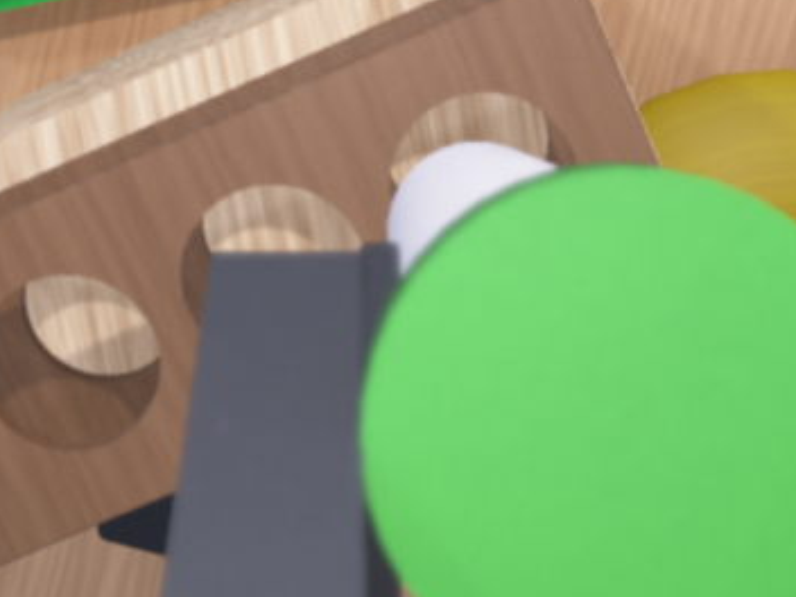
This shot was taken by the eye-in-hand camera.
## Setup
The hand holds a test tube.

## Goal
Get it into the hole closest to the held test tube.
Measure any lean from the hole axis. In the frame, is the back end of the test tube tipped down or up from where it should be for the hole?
up
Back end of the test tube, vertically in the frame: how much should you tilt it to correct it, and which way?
9°, down
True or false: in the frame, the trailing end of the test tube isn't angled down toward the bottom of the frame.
True
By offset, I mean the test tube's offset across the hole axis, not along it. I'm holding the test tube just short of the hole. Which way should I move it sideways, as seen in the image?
Right.
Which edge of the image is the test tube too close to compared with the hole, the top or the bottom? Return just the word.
bottom
